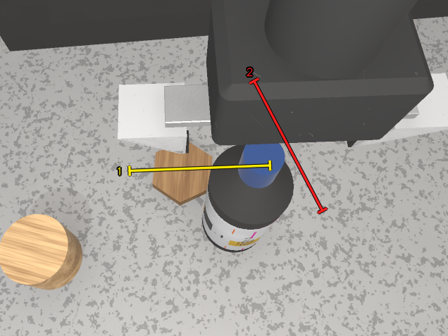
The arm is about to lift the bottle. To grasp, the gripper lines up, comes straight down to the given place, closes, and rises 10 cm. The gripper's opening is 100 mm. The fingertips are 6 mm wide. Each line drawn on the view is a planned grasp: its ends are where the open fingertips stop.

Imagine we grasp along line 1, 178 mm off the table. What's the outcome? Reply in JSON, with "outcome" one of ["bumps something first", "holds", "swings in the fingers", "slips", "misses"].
{"outcome": "bumps something first"}
